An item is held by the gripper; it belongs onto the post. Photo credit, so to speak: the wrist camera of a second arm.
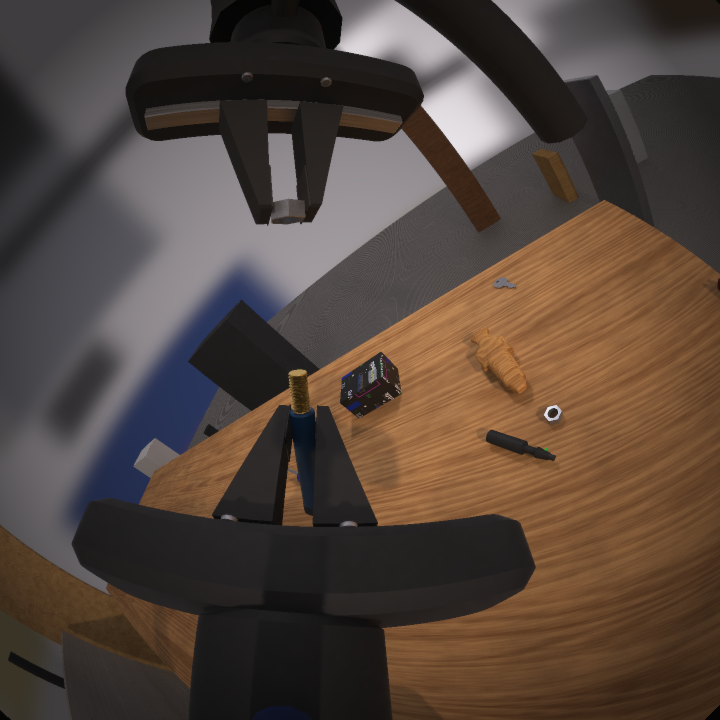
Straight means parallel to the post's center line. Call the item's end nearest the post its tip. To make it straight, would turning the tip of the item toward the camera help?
No

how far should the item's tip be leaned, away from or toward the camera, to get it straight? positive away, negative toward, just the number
+4°
